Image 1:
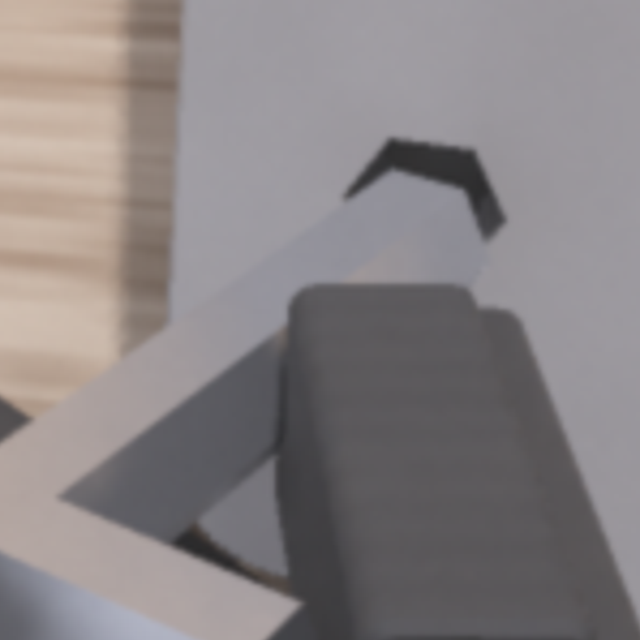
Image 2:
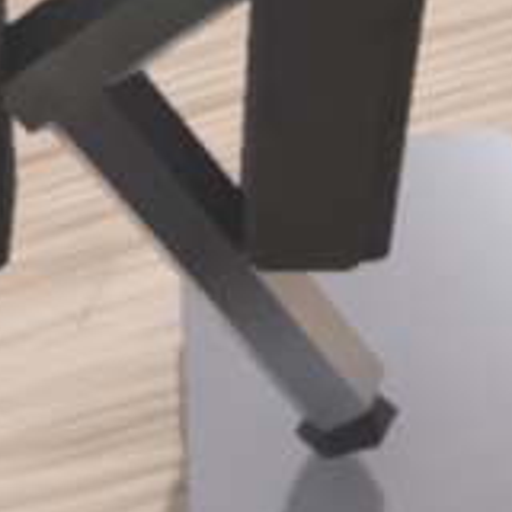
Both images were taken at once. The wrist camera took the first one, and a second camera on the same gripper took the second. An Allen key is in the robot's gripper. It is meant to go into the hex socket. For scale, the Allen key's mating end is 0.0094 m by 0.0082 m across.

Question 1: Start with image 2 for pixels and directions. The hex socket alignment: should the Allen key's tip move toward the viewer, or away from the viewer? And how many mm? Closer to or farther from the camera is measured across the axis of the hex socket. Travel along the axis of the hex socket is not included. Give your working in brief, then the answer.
Image 2: tip at (345, 396), hex socket at (346, 421)
Image 1: tip at (424, 237), hex socket at (423, 209)
Let g be the gap along the axis, d the offset away from image 2's camera, and s the offset to the right in image 2
s ≈ 0.6 mm
In image 2 it looks 2.3 mm out along the axis: 0.74 g + 0.67 d = 2.3
In image 1 it looks 1.6 mm out along the axis: 0.45 g - 0.86 d - 0.25 s = 1.6
Solving: g = 3.4 mm, d = -0.3 mm
Answer: 0.3 mm away
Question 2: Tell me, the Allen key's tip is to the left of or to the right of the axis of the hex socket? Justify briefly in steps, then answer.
Tip at (345, 396), hex socket at (346, 421)
Gap along the axis ≈ 3.4 mm
Pushed straight in, it lands at (353, 421)
Its miss has a component of 6.3 px to the right
Scale that way ≈ 10.53 px/mm
Offset = 6.3 / 10.53 = 0.6 mm
Answer: right
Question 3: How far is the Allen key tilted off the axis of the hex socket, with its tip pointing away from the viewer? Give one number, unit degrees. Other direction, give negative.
-2
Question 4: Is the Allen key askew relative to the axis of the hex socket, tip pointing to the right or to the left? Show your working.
Tip at (345, 396)
30 mm back along its center line: (159, 175)
If it were straight, that would be at (266, 131)
The difference has a component of 116.2 px to the left
At about 12.11 px/mm, that's 116.2 / 12.11 = 9.6 mm
Its back end leans asin(9.6 / 30) = 19° that way, so its tip points to the right
Answer: right
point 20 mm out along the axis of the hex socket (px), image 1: (366, 366)
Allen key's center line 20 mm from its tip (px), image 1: (251, 370)
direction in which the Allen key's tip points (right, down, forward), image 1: [0.61, -0.43, 0.67]
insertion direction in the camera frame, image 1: [0.32, -0.52, 0.79]
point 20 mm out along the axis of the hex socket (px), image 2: (297, 259)
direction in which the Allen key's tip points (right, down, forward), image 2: [0.60, 0.63, 0.50]
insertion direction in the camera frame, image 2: [0.31, 0.74, 0.60]
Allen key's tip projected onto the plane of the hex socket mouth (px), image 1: (433, 214)
